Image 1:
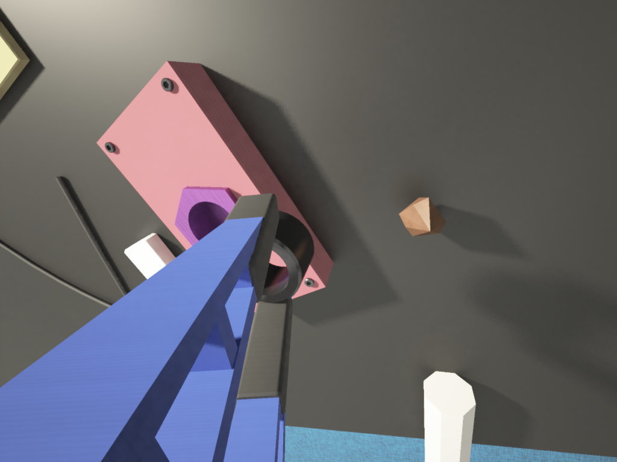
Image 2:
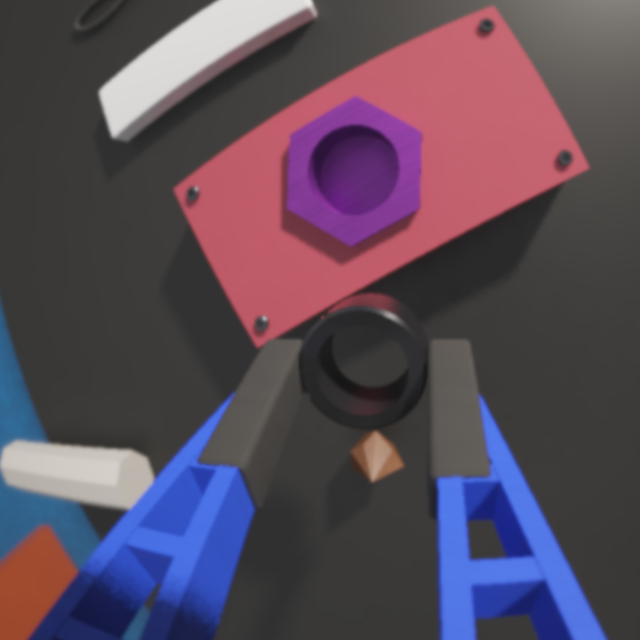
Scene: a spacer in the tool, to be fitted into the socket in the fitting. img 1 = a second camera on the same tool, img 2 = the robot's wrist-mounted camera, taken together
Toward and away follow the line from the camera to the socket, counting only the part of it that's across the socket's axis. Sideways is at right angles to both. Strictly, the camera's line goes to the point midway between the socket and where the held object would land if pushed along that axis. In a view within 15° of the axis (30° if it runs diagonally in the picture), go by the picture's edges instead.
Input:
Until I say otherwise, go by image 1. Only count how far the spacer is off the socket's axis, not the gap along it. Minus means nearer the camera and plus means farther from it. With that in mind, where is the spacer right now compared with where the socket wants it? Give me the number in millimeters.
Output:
-37 mm
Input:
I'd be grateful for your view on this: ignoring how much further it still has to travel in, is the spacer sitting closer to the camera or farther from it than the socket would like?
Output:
closer
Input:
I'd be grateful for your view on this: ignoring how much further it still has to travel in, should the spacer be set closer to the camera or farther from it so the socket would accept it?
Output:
farther
